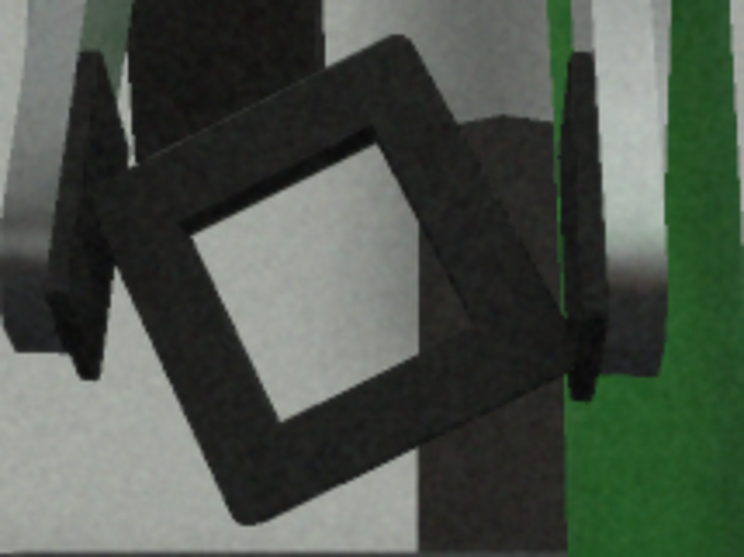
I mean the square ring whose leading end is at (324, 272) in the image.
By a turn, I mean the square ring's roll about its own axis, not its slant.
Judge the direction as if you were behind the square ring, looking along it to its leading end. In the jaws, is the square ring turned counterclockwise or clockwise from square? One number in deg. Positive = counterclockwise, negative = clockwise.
-28.0
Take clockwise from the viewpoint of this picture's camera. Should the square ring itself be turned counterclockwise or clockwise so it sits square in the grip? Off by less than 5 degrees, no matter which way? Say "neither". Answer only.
Clockwise
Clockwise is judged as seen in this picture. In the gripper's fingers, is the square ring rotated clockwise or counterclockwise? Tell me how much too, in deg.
Counterclockwise, 28.0 degrees
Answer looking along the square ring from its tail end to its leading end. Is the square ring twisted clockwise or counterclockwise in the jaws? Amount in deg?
Clockwise, 28.0 degrees
